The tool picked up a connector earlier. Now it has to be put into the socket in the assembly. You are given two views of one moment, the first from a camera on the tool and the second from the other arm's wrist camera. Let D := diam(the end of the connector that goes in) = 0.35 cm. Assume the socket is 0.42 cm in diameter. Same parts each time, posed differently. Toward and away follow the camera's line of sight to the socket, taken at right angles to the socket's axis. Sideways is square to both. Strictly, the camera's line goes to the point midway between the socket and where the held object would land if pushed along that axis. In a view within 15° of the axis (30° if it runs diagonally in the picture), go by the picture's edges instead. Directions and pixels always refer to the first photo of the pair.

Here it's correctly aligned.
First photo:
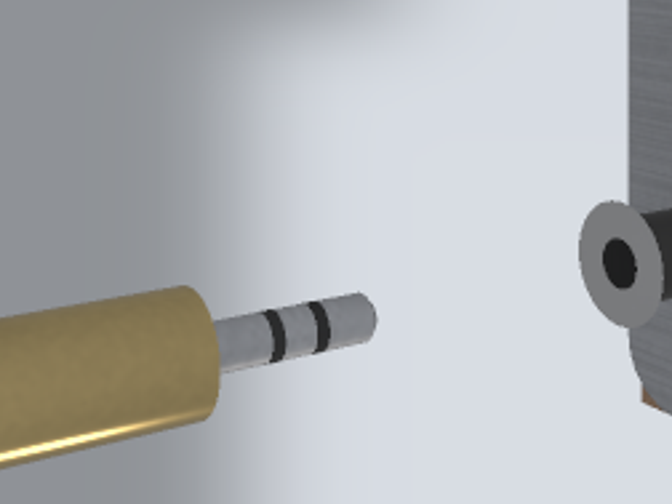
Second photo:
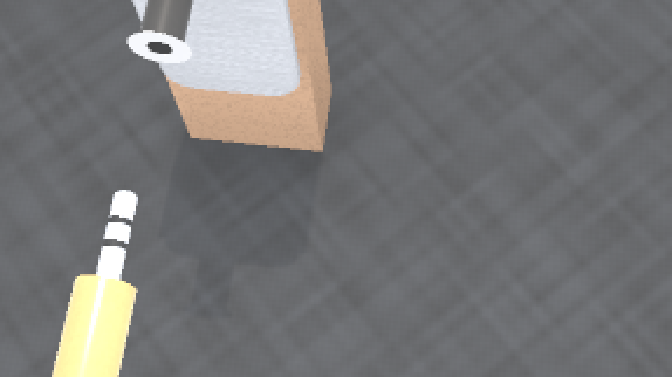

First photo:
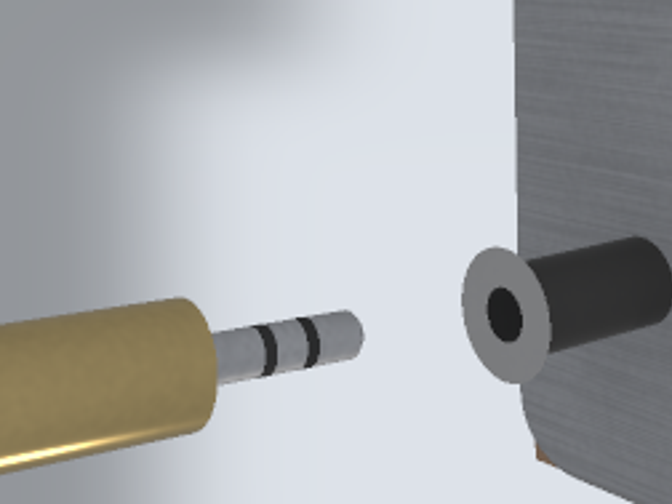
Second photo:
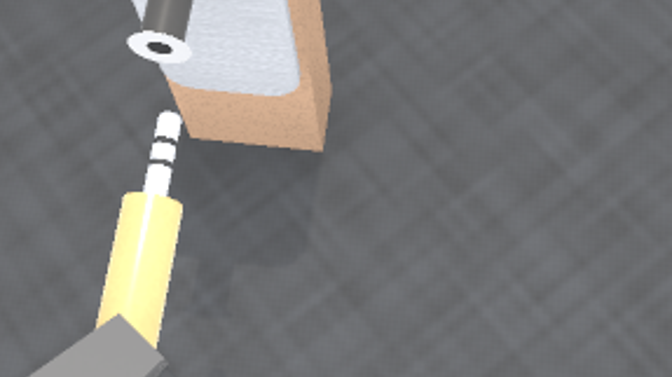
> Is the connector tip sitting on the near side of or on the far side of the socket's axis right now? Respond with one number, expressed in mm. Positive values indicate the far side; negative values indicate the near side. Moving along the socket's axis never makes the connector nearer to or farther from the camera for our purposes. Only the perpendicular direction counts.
3.9
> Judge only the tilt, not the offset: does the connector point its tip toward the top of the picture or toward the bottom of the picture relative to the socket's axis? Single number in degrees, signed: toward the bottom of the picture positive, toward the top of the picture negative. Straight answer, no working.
2
